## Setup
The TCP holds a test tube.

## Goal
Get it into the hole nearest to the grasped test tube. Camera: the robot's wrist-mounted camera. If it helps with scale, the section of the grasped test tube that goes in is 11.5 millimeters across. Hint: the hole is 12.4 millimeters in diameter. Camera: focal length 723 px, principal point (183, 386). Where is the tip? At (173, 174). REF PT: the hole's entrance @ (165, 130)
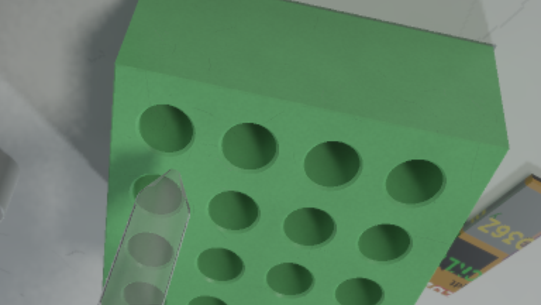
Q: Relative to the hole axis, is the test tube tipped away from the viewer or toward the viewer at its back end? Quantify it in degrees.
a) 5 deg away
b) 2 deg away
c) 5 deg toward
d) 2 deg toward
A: b

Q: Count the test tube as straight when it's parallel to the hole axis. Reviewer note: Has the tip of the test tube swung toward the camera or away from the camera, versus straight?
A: The tip has swung 2° toward the camera.

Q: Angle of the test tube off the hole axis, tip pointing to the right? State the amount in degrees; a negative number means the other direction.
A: 3

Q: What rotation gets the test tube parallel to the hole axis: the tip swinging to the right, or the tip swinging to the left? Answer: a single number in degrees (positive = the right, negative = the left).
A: -3

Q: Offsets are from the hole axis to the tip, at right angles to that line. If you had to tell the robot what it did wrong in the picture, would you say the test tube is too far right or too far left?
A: I'd say it's too far right.

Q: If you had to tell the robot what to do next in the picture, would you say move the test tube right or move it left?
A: I'd say move it left.
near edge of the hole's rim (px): (171, 107)
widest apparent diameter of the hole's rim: 56 px
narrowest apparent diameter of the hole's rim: 46 px
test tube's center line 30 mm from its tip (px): (139, 279)
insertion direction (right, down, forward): [0.16, -0.81, 0.57]
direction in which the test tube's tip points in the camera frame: [0.21, -0.82, 0.54]
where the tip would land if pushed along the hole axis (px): (184, 132)
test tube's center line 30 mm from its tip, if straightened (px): (147, 277)
